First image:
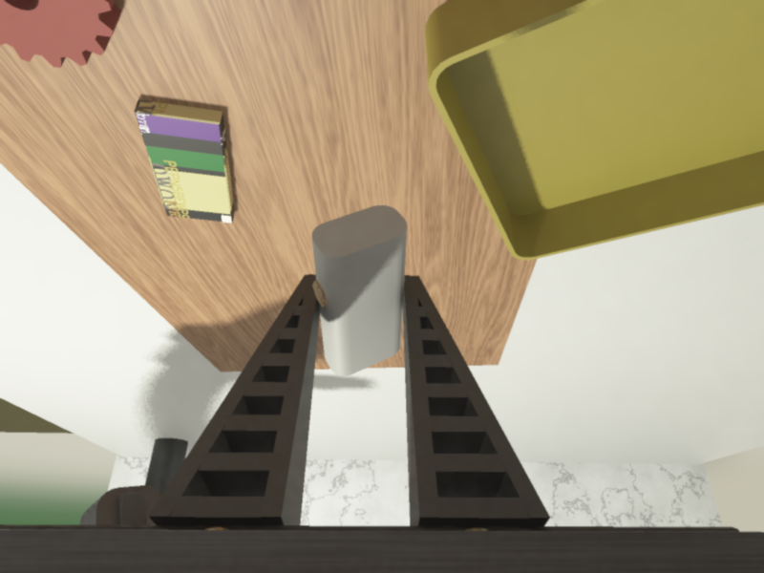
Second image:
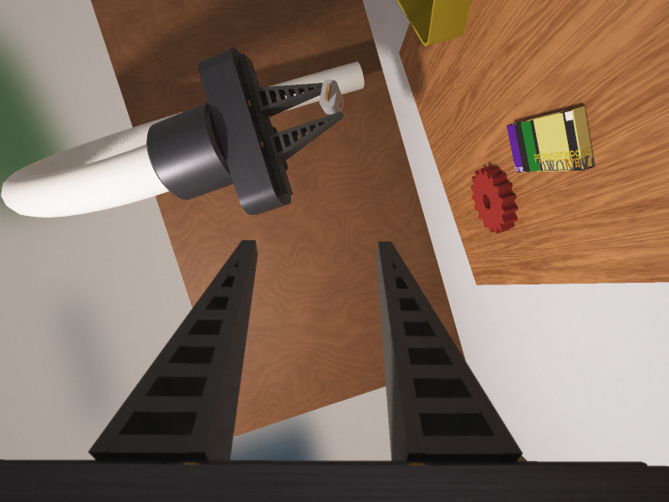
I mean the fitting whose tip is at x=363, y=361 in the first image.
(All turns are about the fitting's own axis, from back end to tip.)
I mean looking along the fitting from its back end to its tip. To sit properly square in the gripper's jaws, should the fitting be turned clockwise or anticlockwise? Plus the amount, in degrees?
Clockwise, 28.5 degrees
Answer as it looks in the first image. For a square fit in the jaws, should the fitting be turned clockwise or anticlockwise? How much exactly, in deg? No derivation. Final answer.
Clockwise, 28.5 degrees
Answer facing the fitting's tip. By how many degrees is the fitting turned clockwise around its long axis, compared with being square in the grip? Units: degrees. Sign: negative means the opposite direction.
28.5
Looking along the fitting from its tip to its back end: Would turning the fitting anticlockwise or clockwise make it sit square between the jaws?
Anticlockwise
